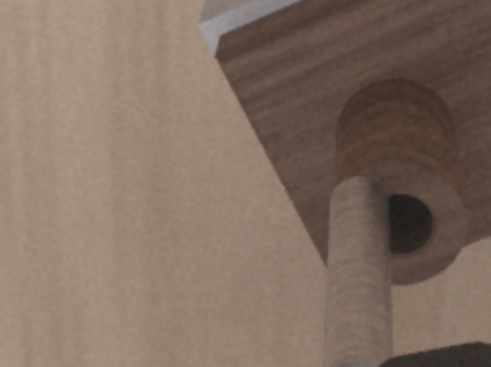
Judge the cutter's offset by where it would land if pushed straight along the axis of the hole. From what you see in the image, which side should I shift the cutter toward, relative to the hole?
The right

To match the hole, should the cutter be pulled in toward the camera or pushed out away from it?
Pushed out

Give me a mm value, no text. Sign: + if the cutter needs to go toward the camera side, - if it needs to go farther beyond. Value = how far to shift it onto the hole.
-2.6
